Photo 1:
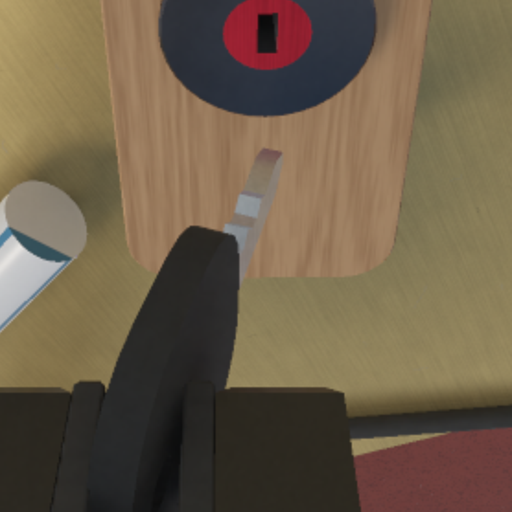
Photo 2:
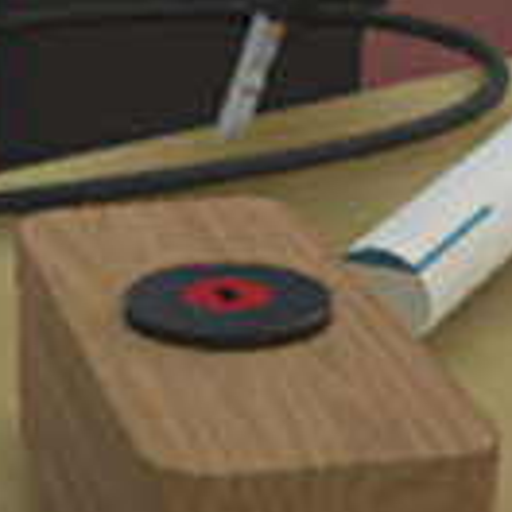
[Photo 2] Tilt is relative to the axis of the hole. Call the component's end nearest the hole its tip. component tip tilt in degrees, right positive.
-18
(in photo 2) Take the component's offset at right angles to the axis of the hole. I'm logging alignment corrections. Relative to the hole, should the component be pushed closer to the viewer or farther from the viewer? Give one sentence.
It should be pushed closer to the viewer.
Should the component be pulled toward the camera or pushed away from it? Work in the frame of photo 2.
pulled
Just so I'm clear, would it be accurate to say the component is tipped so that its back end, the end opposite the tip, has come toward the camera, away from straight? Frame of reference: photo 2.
No
